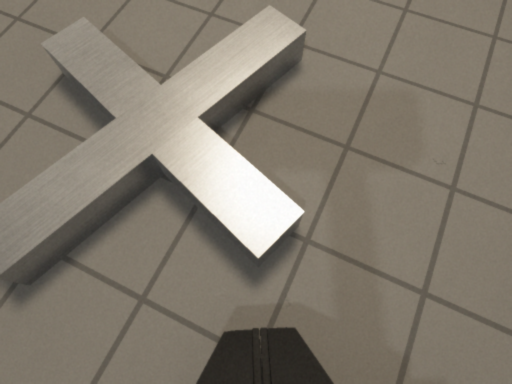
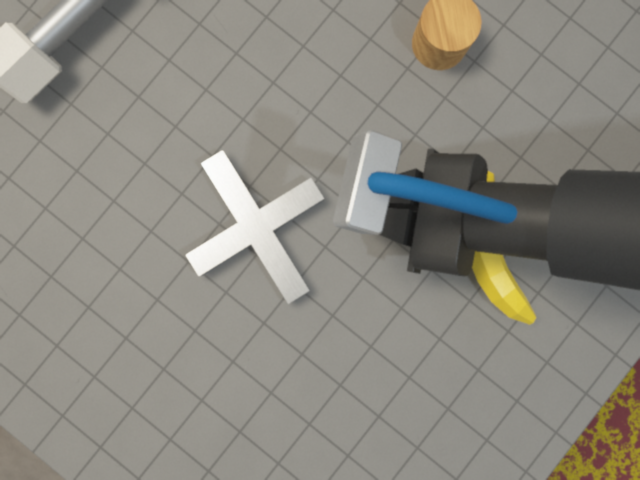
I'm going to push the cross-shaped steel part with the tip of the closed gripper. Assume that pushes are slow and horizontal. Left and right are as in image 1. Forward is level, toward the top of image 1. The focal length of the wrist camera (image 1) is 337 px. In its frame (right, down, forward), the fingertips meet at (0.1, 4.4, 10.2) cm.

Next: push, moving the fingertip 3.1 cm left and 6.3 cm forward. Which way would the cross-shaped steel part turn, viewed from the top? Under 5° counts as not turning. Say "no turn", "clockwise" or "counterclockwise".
counterclockwise

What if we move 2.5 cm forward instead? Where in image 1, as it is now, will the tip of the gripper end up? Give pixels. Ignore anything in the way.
(259, 254)

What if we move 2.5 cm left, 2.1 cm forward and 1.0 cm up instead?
(175, 261)

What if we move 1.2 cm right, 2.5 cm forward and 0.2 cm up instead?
(296, 251)
